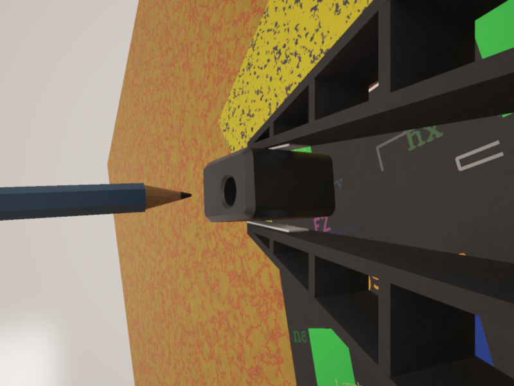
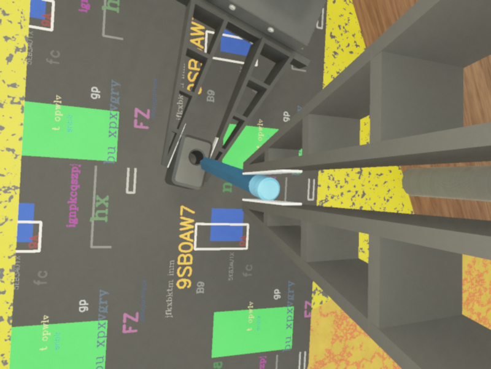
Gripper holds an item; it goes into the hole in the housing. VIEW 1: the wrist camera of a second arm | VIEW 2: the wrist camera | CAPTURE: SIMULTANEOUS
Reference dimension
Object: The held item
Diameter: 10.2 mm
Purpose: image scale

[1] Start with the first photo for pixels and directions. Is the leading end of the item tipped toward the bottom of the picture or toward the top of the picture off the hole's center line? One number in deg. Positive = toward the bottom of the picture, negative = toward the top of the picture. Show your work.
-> Leading end at [191, 195]
50 mm back along its center line: [34, 202]
If it were straight, that would be at [32, 193]
The difference has a component of 8.8 px toward the bottom of the picture
At about 3.28 px/mm, that's 8.8 / 3.28 = 2.7 mm
Its tail end leans asin(2.7 / 50) = 3° that way, so its leading end points toward the top of the picture
=> -3
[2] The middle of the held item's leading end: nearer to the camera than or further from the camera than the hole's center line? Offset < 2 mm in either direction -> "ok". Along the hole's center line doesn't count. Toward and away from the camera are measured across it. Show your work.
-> The first photo: leading end at [191, 195], hole at [227, 191]
The second photo: leading end at [201, 161], hole at [197, 157]
Let g be the gap along the axis, d the offset away from the first photo's camera, and s the offset downward in the first photo
s ≈ 1.6 mm
In the first photo it looks 13.3 mm out along the axis: 0.89 g + 0.46 d = 13.3
In the second photo it looks 4.0 mm across the axis (down is positive): 0.78 d + 0.62 s = 4.0
Solving: g = 13.0 mm, d = 3.9 mm
=> further
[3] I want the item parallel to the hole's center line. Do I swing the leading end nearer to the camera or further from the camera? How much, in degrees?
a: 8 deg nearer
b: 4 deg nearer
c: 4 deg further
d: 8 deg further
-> d
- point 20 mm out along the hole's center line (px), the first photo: [176, 190]
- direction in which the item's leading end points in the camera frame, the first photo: [0.92, -0.04, 0.39]
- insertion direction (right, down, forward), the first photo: [0.85, 0.02, 0.52]
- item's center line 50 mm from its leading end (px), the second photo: [220, 169]
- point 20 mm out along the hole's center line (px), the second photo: [203, 155]
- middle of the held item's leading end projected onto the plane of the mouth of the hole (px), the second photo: [197, 162]
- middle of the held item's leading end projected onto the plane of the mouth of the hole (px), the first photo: [223, 195]
